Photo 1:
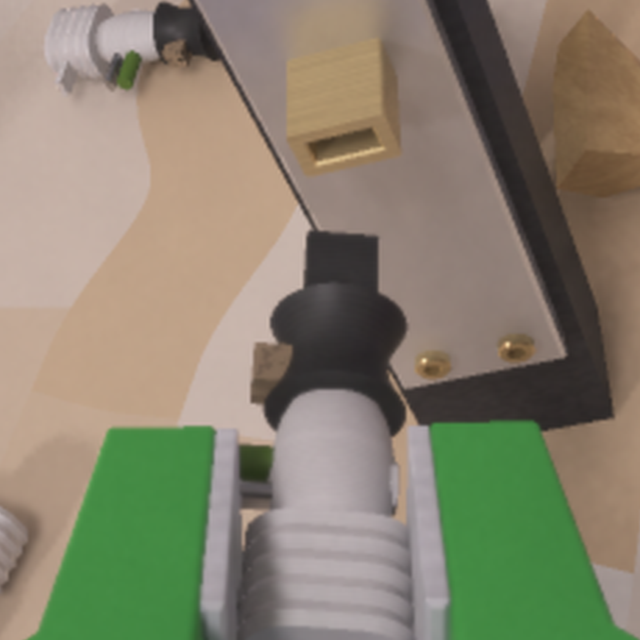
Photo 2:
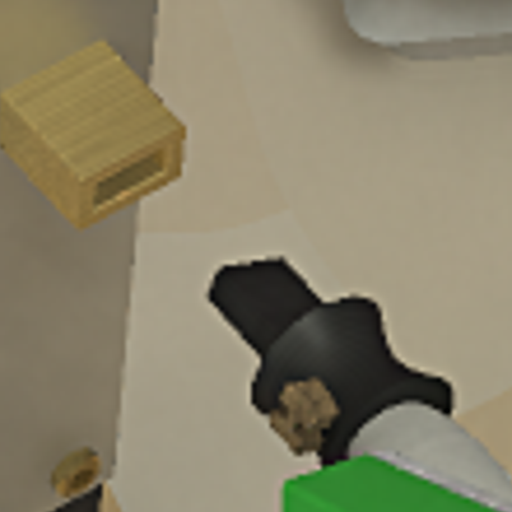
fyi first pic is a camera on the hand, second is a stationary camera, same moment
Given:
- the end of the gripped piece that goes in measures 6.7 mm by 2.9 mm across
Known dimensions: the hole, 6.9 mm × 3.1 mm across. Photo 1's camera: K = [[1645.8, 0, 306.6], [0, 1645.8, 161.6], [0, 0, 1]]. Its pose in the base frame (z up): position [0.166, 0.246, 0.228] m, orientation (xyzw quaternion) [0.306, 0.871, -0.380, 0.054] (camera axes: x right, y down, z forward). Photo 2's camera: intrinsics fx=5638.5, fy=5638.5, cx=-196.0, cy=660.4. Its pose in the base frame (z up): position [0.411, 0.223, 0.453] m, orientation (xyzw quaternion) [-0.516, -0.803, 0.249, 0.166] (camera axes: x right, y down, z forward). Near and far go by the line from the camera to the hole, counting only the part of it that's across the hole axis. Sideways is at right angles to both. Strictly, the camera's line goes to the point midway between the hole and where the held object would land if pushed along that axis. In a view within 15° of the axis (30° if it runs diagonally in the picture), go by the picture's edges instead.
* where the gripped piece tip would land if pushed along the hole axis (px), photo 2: (135, 159)
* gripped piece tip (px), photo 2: (243, 275)
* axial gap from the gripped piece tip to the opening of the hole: 14 mm
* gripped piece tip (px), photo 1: (341, 242)

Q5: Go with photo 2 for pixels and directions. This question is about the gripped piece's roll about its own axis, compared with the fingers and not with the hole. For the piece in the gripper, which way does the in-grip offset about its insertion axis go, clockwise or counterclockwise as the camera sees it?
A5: clockwise

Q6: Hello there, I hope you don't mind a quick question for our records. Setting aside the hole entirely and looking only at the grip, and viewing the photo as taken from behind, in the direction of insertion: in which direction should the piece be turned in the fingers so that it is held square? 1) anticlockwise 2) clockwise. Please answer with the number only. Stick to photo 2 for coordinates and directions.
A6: 1

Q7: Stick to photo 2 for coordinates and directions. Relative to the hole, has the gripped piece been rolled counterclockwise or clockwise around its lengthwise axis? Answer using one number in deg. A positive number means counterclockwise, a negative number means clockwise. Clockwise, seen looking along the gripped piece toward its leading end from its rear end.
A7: -23

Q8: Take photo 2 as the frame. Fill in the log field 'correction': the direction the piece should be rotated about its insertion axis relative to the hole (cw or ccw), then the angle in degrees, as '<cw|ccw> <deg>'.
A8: ccw 23
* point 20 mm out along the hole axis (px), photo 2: (286, 344)
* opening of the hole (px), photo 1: (344, 146)
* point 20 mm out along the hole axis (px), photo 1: (349, 307)

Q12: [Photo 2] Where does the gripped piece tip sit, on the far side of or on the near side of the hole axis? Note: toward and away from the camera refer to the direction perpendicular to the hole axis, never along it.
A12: near side

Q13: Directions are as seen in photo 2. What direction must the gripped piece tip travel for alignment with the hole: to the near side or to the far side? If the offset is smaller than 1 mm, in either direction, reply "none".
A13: far side
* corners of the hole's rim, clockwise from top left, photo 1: (306, 144), (372, 128), (382, 148), (316, 164)
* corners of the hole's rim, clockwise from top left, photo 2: (97, 185), (168, 147), (165, 172), (95, 210)
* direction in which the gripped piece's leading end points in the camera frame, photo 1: [0.05, -0.73, 0.68]
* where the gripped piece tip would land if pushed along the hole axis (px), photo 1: (339, 131)
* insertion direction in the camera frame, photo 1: [-0.01, -0.75, 0.67]
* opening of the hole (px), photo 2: (131, 178)
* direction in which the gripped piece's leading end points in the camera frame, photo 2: [-0.53, -0.67, 0.51]
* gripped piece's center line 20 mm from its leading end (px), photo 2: (395, 445)

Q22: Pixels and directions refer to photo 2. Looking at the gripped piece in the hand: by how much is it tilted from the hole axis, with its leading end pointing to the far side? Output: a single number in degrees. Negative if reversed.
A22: 3

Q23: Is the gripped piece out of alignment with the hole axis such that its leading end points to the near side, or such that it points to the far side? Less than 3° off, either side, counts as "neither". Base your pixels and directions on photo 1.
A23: neither

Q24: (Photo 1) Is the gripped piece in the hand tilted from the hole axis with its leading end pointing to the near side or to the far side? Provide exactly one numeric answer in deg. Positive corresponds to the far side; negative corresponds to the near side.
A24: 1
